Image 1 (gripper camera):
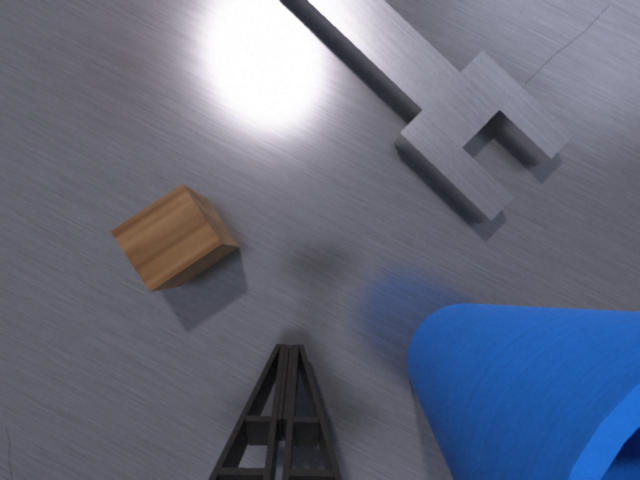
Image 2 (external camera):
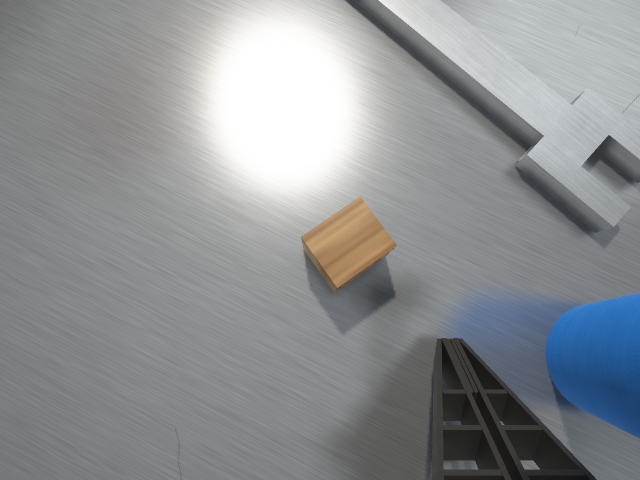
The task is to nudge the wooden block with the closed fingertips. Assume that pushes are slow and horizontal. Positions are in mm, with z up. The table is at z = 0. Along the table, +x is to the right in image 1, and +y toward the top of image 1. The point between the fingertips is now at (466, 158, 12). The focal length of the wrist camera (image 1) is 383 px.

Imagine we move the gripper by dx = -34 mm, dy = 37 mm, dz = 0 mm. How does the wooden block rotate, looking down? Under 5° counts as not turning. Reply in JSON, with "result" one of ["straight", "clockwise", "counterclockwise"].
{"result": "straight"}

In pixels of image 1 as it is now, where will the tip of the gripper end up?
(199, 257)

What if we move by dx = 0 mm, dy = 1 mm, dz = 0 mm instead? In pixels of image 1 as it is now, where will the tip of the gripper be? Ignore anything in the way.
(289, 352)

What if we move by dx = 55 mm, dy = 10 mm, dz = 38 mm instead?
(477, 353)

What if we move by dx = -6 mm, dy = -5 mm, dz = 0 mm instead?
(274, 369)
